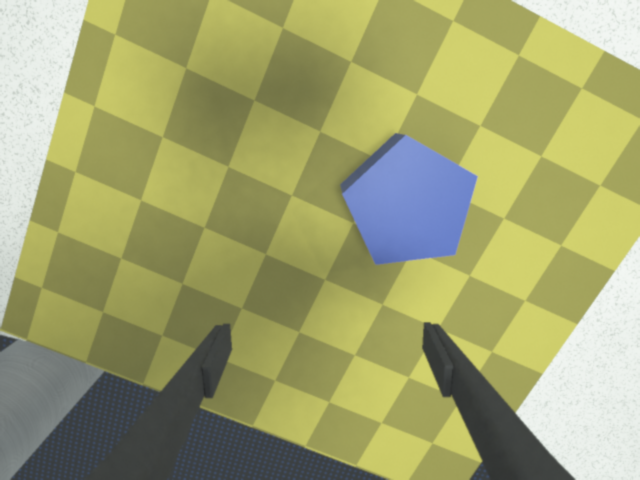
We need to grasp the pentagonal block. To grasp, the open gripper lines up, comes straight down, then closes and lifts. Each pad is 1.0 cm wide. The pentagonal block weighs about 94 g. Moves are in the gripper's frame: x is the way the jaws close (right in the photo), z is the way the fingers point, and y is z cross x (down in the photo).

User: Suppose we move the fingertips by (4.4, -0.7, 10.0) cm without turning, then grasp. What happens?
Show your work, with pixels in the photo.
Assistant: Open fingertips: (348, 233) and (462, 232)
Their height above the table: 2.4 cm
Way in: clear.
The fingers overlap it by 0.8 cm from their tips.
Width at the pads: 5.4 cm
Once gripped, the pads press on it about 20° from head-on.
Weight: about 94 g
Center of mass: (405, 200), 1.6 cm horizontally from the middle of where it's gripped
The pads can hold that.
Answer: It's held firmly, and lifts cleanly.

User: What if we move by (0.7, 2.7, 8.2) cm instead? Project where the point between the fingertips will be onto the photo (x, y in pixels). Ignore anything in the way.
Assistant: (339, 304)

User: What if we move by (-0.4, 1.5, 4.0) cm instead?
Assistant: (318, 321)
